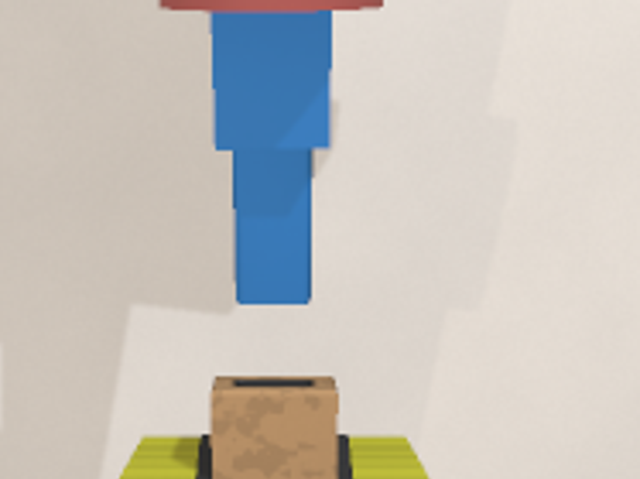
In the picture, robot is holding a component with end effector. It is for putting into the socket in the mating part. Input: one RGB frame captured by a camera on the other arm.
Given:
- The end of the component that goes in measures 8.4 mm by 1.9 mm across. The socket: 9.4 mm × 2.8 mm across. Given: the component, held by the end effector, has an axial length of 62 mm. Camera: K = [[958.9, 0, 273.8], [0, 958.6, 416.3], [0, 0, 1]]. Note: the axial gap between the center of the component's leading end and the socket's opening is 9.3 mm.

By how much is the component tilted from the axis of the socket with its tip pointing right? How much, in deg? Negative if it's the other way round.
0
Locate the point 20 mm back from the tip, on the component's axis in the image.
(272, 117)
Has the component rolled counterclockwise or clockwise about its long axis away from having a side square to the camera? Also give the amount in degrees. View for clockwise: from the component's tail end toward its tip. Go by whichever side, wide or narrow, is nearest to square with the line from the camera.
0 degrees
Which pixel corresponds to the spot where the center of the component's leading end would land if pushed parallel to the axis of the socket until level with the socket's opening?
(273, 383)
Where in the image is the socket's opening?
(274, 383)
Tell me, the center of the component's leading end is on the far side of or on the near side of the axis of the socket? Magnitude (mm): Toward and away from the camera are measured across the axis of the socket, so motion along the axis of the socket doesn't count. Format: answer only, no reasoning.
0.0 mm
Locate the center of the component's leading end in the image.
(273, 302)
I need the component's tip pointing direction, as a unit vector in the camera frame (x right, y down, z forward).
[0.00, 0.90, 0.43]
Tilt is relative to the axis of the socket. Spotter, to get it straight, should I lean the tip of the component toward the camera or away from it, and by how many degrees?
Toward the camera, 9°
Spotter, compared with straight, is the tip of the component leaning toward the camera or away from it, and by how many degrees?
Away from the camera, 9°
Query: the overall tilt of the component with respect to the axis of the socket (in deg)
9 degrees
